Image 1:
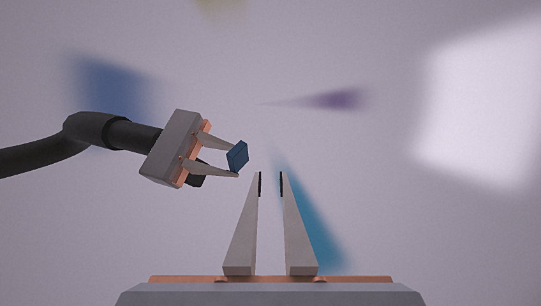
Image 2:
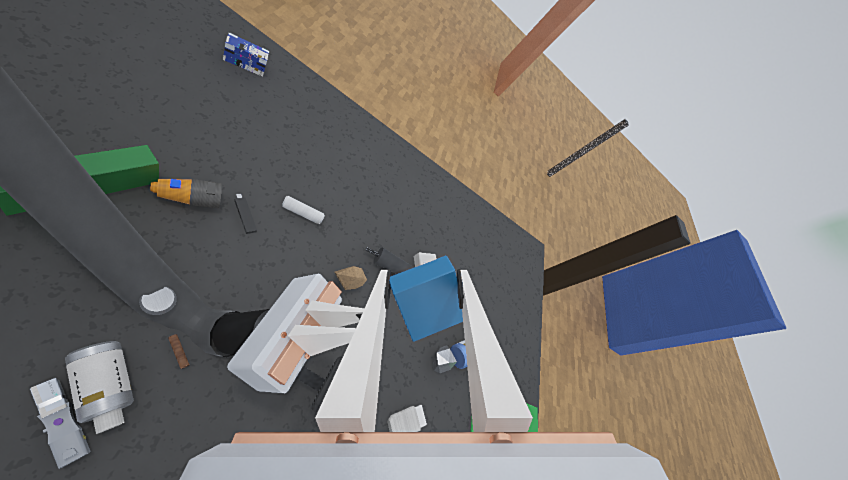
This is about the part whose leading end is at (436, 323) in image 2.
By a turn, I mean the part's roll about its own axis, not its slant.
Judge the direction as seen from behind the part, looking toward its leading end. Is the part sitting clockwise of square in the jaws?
no
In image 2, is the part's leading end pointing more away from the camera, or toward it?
away
